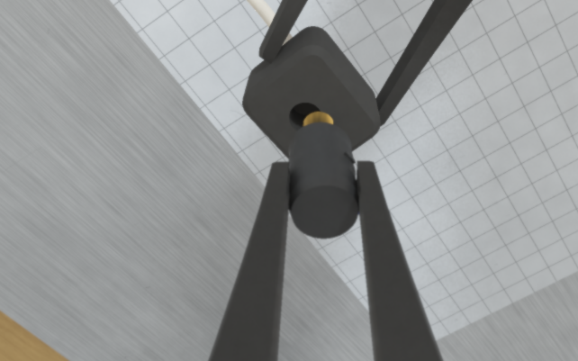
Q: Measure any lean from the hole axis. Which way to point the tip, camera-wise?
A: Away from the camera.

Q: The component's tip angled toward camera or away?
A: toward

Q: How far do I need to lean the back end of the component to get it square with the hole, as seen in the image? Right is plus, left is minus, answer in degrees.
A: -2°

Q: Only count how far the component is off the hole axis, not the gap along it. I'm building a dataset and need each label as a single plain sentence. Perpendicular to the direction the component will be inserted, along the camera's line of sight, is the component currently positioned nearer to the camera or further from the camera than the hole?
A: It is positioned nearer to the camera.

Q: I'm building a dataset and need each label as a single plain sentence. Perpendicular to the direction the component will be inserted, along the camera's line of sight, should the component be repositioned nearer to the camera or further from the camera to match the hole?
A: It should be repositioned further from the camera.

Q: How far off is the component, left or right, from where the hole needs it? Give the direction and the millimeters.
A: 3 mm right

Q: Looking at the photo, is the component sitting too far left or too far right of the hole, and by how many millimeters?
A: Too far right, 3 mm

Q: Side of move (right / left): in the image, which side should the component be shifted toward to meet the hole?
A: Left
